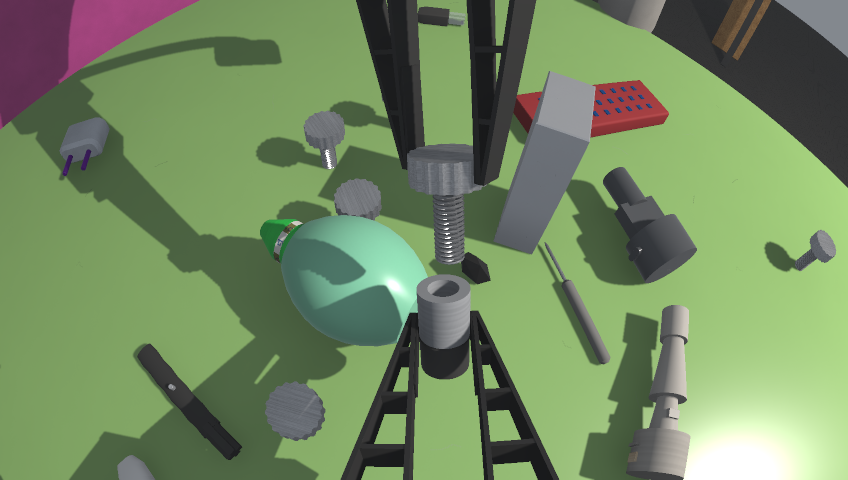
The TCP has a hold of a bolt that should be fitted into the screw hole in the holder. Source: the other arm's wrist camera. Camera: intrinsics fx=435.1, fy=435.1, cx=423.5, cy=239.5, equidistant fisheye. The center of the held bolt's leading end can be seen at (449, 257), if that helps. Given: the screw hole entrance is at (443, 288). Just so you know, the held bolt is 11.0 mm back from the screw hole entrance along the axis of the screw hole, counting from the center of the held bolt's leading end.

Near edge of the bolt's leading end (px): (450, 265)
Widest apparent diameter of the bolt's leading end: 29 px
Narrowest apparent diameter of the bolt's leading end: 14 px
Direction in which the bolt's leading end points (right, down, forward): [0.05, 0.90, 0.44]
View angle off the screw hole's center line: 57.7 degrees
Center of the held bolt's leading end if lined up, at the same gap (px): (442, 259)
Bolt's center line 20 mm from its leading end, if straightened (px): (448, 200)
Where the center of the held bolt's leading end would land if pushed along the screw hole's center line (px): (450, 286)
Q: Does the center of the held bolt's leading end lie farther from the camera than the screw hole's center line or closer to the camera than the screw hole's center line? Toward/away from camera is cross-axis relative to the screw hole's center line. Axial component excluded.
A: Farther
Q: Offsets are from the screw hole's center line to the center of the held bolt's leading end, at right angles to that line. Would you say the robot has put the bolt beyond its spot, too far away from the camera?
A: Yes
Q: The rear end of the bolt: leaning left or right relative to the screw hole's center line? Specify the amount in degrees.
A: 0.1 degrees left
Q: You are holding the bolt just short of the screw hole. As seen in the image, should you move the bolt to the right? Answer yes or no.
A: No
